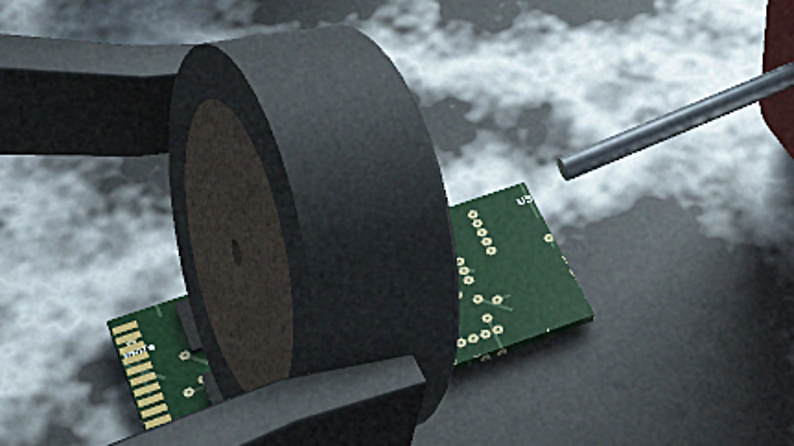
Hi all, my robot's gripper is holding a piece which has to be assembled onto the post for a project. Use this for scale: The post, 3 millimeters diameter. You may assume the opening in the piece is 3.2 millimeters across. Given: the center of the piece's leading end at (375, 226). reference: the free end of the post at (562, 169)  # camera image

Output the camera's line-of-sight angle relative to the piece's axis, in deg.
70°

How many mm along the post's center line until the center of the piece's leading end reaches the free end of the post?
22.0 mm

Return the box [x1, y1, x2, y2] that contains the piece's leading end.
[300, 24, 462, 424]

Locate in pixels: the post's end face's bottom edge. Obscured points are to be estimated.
(567, 181)

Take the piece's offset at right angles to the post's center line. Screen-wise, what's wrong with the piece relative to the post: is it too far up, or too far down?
It's too far up on the screen.

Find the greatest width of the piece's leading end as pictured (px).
406 px

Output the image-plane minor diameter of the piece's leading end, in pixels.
144 px

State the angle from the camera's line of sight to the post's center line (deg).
74°

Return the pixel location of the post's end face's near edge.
(566, 168)

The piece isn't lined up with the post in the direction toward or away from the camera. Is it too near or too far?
Too far

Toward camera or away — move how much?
10.5 mm toward the camera.

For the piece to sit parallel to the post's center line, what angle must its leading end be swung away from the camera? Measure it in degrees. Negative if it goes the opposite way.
-10

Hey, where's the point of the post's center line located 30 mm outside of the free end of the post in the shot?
(336, 263)

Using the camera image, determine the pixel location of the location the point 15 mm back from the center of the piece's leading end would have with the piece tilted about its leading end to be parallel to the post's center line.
(261, 273)

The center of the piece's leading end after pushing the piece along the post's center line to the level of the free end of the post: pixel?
(534, 161)

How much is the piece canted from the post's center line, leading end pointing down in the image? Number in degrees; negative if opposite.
11

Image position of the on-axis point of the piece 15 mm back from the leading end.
(258, 248)

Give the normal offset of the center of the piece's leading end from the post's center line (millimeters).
10.7 mm
